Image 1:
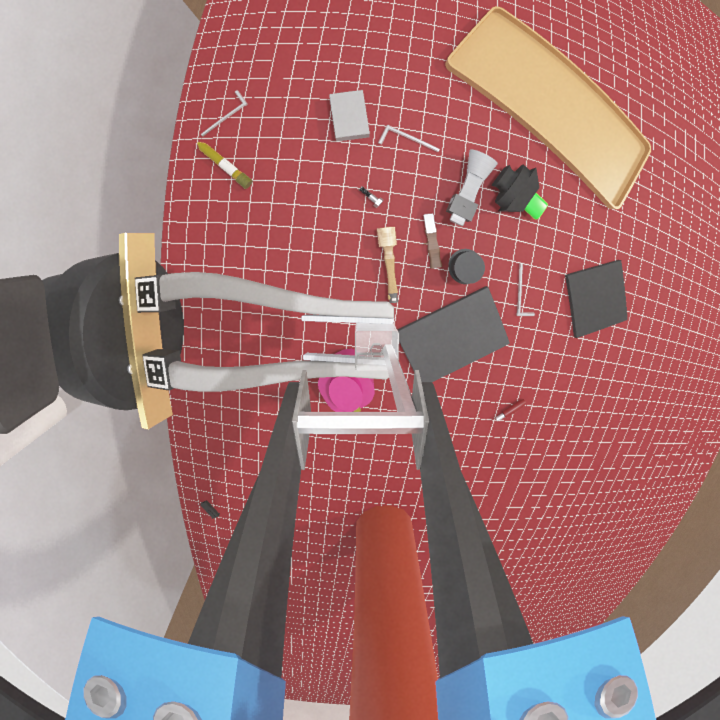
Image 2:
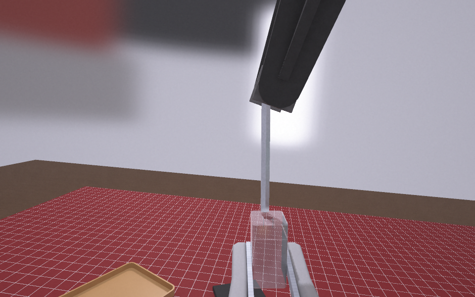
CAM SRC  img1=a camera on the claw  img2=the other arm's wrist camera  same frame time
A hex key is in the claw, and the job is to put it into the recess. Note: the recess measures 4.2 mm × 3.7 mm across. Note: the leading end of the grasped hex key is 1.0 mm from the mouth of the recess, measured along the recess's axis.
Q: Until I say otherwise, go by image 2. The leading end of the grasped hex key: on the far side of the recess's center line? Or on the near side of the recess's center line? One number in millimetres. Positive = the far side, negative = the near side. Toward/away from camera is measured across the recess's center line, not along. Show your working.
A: Image 2: leading end at (264, 211), recess at (268, 216)
Image 1: leading end at (388, 349), recess at (376, 351)
Let g be the gap along the axis, d the offset away from image 2's camera, and s the offset to the right in image 2
s ≈ -1.4 mm
In image 2 it looks 2.2 mm out along the axis: 0.92 g + 0.38 d = 2.2
In image 1 it looks 3.6 mm across the axis (right is positive): 0.96 d - 0.29 s = 3.6
Solving: g = 1.0 mm, d = 3.3 mm
Answer: +3.3
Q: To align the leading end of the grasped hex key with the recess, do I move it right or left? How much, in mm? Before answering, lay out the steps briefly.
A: Leading end at (264, 211), recess at (268, 216)
Gap along the axis ≈ 1.0 mm
Pushed straight in, it lands at (264, 213)
Its miss has a component of 3.7 px left
Scale that way ≈ 2.54 px/mm
Offset = 3.7 / 2.54 = 1.5 mm
Answer: right, 1.5 mm
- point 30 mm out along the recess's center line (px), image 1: (382, 381)
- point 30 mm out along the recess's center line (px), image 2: (269, 140)
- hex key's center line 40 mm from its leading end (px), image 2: (265, 110)
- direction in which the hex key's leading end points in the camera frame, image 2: [0.00, 0.99, 0.14]
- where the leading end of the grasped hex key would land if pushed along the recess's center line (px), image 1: (387, 348)
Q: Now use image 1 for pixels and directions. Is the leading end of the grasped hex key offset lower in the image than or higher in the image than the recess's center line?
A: higher
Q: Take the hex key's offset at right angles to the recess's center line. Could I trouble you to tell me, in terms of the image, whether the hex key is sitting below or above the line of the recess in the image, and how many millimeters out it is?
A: Above, 1.1 mm
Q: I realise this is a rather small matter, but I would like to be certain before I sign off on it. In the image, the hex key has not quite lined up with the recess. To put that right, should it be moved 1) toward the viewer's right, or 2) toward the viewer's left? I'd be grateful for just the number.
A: 2
